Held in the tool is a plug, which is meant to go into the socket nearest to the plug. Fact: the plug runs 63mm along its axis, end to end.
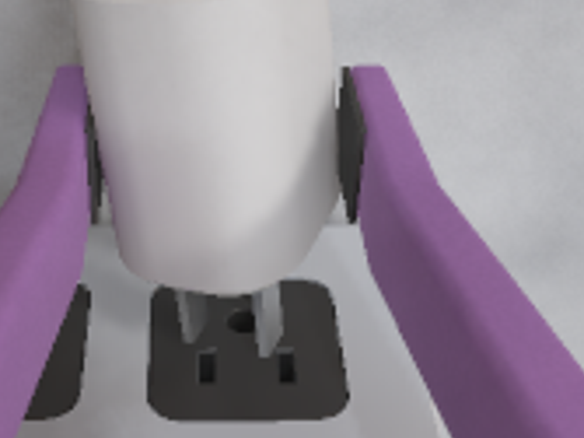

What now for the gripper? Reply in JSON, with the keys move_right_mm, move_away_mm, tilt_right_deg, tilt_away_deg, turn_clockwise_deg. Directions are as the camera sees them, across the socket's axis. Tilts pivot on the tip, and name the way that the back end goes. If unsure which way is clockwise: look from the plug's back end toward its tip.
{"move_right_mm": 0.1, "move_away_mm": 0.7, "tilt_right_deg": 8, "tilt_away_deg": -4, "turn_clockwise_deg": -25}
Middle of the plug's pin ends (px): (246, 319)
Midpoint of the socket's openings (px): (245, 344)
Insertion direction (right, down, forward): [0.00, 0.84, 0.54]
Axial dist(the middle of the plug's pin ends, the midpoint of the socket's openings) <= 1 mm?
No
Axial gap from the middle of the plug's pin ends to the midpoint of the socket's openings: 6 mm
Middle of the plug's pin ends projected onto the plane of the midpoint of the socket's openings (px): (244, 347)
